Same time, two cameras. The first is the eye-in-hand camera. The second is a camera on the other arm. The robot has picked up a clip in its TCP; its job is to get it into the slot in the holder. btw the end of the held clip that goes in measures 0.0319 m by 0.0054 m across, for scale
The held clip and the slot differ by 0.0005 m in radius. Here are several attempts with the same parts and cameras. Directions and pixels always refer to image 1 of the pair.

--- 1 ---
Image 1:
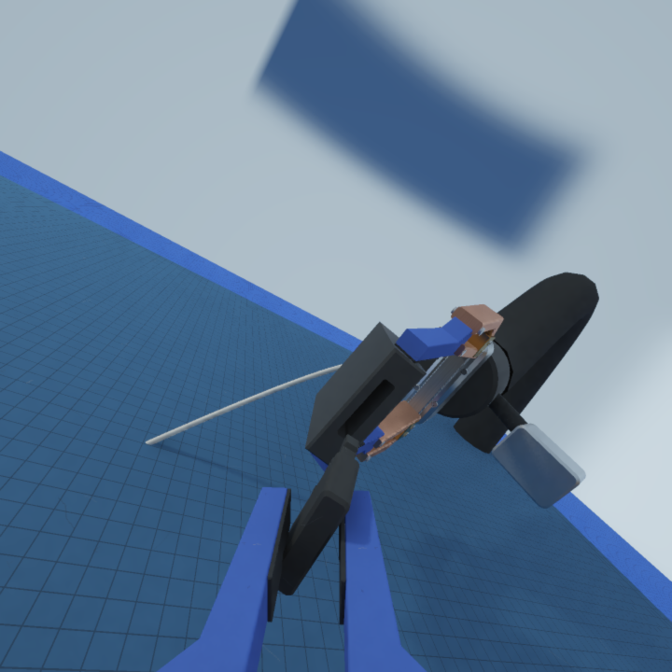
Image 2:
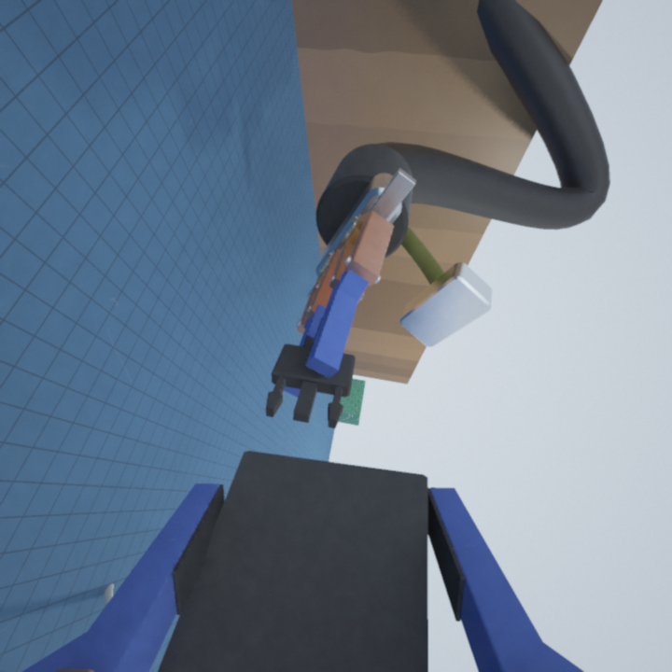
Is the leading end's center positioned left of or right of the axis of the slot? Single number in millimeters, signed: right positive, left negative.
-13
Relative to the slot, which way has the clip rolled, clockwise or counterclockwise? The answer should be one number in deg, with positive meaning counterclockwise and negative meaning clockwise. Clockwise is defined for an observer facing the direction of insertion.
10.7
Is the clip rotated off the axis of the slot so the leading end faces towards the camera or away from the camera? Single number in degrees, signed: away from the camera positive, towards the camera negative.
4.1
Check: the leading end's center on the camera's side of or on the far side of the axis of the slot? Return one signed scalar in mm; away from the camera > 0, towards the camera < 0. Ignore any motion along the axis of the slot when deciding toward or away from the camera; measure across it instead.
14
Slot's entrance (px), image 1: (365, 410)
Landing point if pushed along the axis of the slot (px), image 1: (336, 440)

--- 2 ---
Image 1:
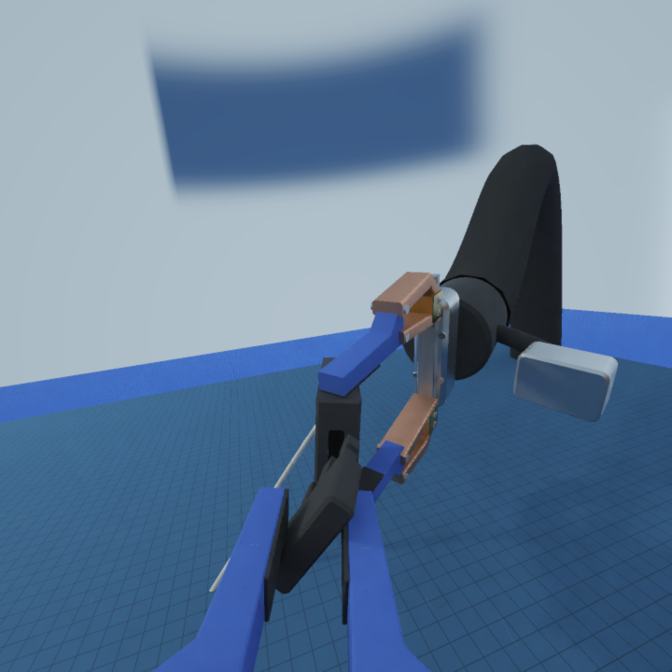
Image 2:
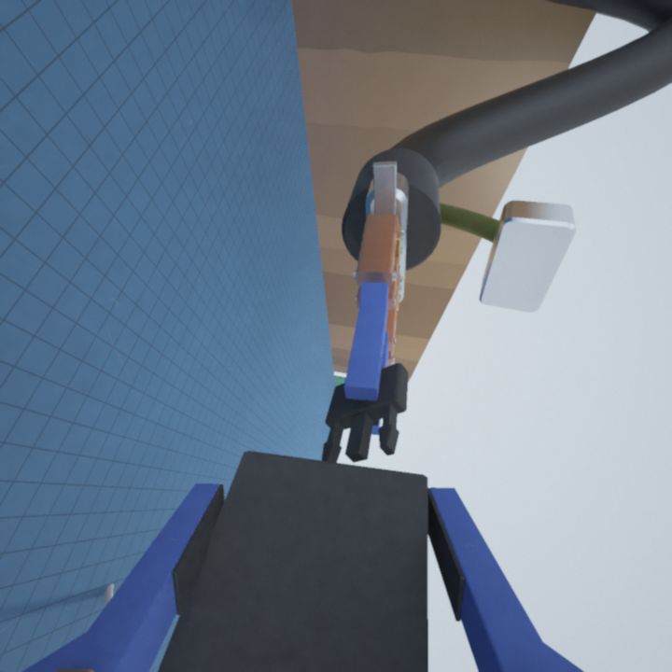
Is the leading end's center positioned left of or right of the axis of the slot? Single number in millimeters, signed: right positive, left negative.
-1
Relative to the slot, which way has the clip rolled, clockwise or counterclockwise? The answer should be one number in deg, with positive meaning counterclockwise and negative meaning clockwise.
-31.4
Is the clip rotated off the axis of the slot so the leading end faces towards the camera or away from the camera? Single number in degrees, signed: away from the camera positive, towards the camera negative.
0.4
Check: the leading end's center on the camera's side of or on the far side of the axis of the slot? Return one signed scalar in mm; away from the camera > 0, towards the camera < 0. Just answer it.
-5
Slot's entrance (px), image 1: (335, 467)
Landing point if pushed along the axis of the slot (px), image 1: (333, 455)

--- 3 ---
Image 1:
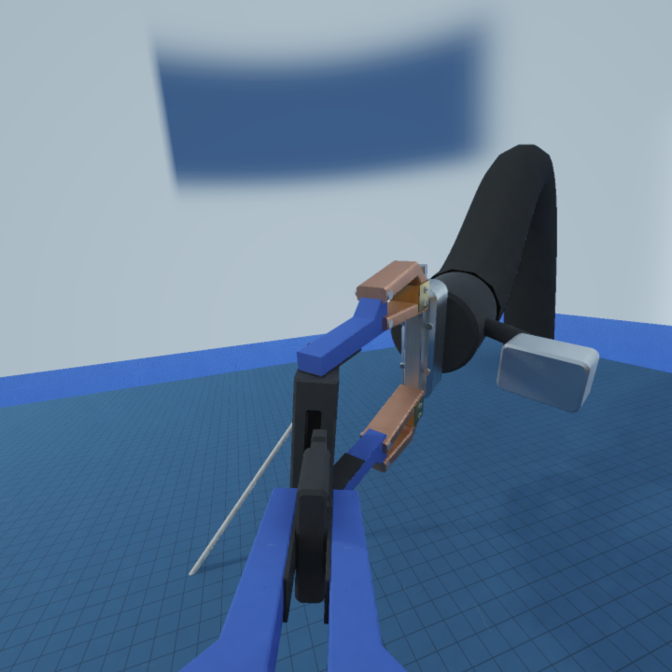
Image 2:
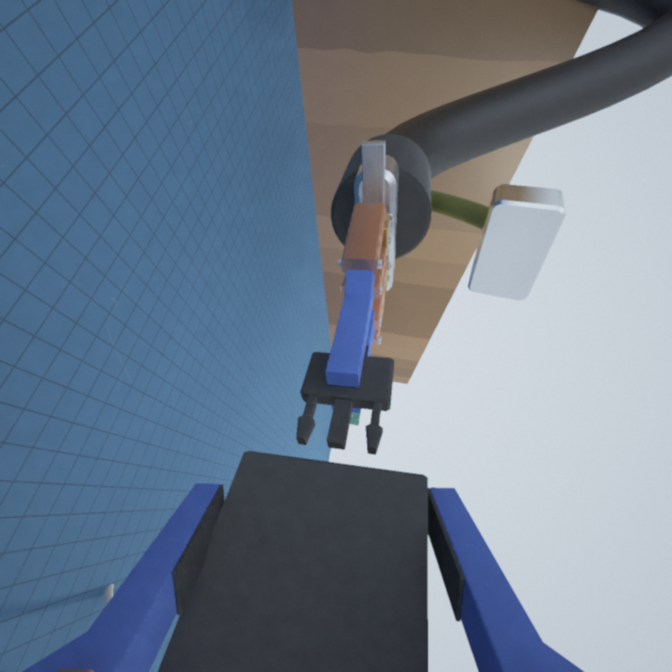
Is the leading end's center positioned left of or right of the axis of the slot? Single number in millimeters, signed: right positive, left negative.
4
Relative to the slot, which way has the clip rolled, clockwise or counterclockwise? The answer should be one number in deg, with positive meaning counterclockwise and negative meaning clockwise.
1.5
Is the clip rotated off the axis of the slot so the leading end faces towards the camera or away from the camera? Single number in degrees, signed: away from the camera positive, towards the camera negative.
0.0
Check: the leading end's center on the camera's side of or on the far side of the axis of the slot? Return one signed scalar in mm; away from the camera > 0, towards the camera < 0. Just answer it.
2
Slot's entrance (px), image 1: (311, 447)
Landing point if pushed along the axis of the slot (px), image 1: (320, 452)

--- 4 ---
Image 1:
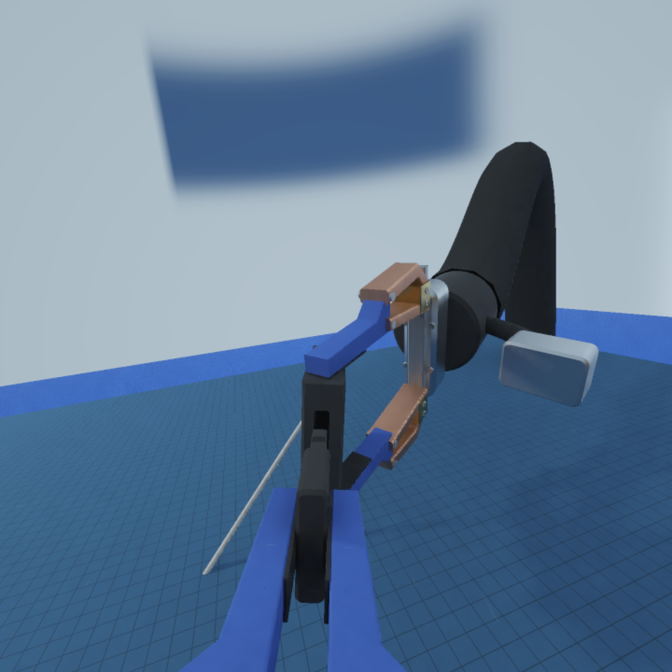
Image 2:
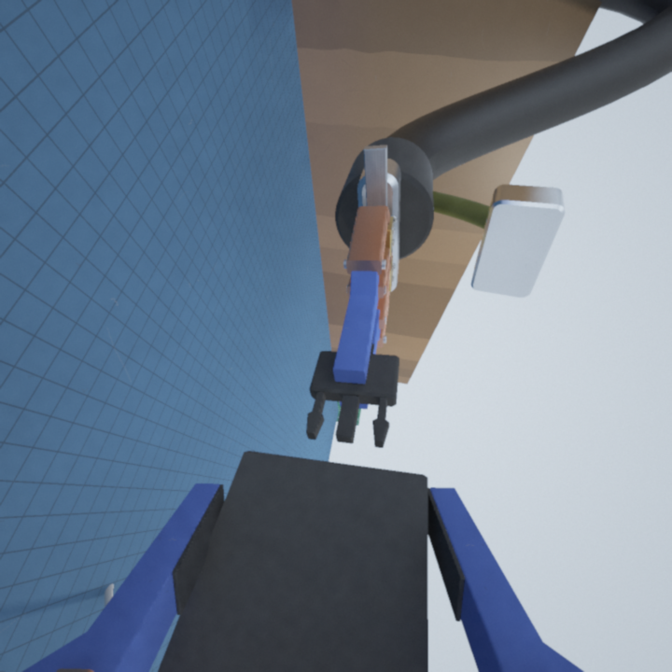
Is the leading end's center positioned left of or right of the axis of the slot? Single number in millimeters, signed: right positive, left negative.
0
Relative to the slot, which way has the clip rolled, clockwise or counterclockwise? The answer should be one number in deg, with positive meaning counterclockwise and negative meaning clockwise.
0.0
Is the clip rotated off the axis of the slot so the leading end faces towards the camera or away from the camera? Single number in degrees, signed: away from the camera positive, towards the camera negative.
0.0
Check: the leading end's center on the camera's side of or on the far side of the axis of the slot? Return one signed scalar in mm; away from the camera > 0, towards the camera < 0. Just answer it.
0
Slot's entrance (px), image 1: (320, 447)
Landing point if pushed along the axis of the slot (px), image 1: (320, 447)

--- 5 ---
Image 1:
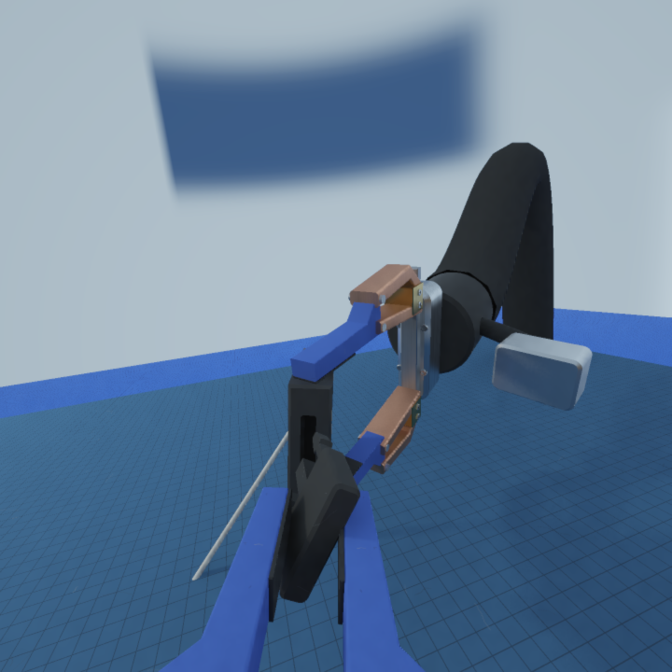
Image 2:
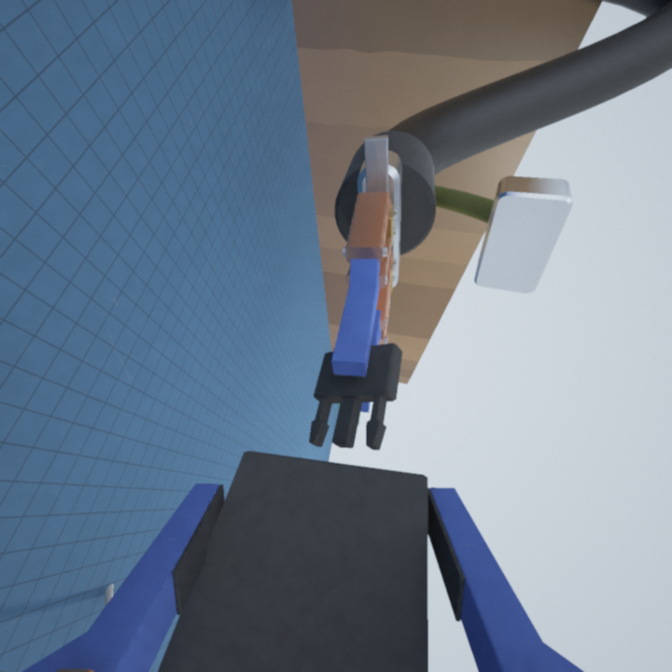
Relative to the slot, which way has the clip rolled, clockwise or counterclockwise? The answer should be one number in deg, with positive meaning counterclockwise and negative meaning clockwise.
-25.2
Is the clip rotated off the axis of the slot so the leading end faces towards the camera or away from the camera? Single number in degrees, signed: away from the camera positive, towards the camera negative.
4.8
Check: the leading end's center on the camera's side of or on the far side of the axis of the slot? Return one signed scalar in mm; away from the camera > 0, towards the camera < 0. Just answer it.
0
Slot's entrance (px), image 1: (307, 452)
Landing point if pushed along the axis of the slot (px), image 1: (307, 453)

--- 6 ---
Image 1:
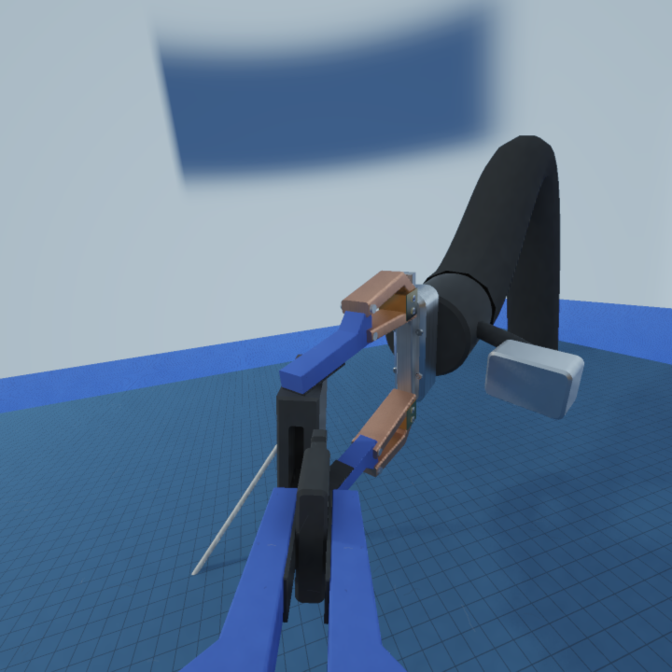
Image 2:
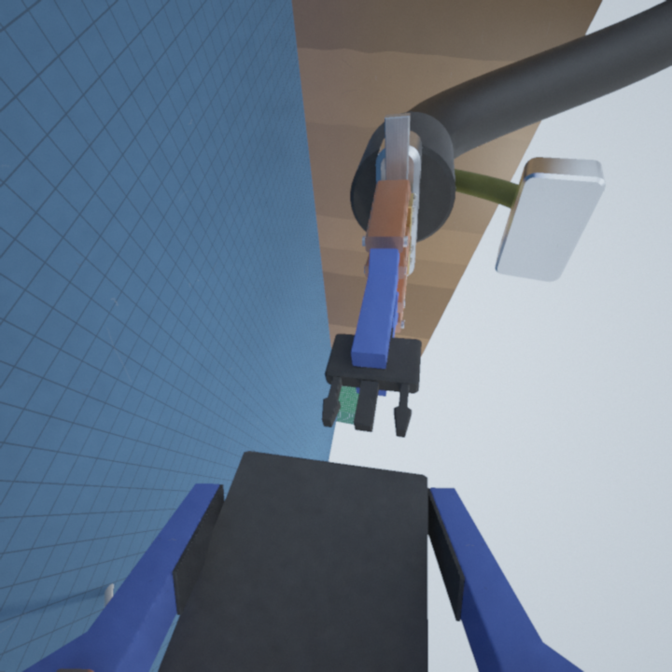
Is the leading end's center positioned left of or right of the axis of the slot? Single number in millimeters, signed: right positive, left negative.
9
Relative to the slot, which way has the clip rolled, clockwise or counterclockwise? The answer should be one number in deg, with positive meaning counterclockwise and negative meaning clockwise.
-0.1
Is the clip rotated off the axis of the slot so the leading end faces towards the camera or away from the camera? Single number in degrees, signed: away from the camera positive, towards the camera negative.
1.8
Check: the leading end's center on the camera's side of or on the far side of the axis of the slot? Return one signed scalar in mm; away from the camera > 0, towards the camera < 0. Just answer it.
-9
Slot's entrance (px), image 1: (296, 461)
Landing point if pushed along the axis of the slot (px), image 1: (321, 446)
